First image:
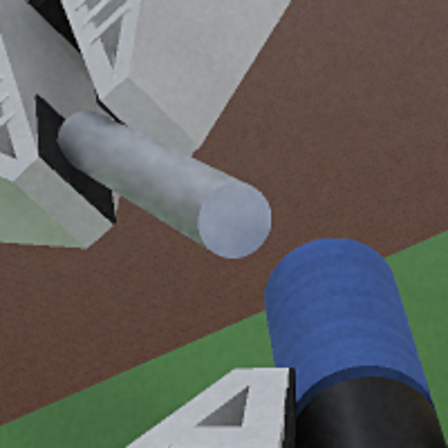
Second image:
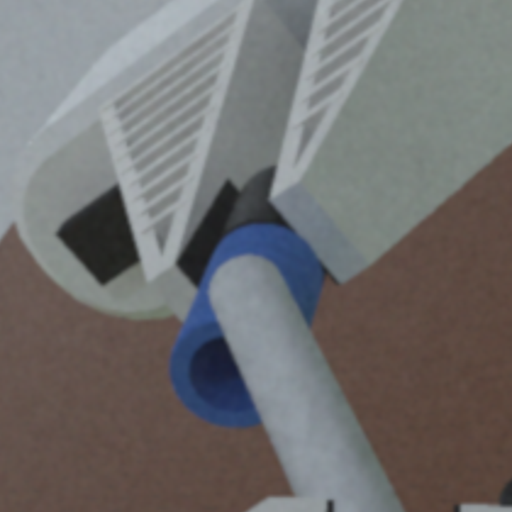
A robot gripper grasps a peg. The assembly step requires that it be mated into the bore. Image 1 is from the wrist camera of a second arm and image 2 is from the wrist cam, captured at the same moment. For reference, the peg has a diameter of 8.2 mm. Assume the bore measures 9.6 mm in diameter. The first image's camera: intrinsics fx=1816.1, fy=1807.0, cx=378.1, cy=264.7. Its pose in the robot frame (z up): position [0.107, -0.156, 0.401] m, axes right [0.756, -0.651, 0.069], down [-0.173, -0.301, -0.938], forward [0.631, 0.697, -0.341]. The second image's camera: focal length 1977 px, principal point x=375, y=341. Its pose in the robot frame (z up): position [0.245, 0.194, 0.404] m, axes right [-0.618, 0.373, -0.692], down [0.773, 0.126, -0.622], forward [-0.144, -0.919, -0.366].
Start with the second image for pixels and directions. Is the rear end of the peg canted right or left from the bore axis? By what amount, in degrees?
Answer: Right, 20°

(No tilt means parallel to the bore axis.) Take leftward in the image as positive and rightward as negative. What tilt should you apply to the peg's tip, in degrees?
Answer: -20°

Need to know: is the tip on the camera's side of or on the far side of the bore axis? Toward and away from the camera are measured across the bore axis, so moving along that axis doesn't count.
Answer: Camera's side

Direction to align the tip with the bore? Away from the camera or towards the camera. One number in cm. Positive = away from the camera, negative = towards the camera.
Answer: 1.2
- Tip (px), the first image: x=235, y=220
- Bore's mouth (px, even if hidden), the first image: x=330, y=295
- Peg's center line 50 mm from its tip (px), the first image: x=115, y=155
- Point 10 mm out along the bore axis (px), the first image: x=320, y=253
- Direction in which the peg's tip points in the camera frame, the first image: [0.39, 0.19, -0.90]
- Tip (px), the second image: x=246, y=289
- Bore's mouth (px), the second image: x=230, y=374
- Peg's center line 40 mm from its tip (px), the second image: x=336, y=477
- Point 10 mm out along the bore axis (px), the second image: x=215, y=416
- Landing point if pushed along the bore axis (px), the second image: x=251, y=276
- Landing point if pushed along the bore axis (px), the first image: x=237, y=235

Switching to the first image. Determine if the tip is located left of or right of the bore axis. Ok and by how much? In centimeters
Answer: Left, 0.8 cm

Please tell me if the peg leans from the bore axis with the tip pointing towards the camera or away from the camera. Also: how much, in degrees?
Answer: Towards, 12°
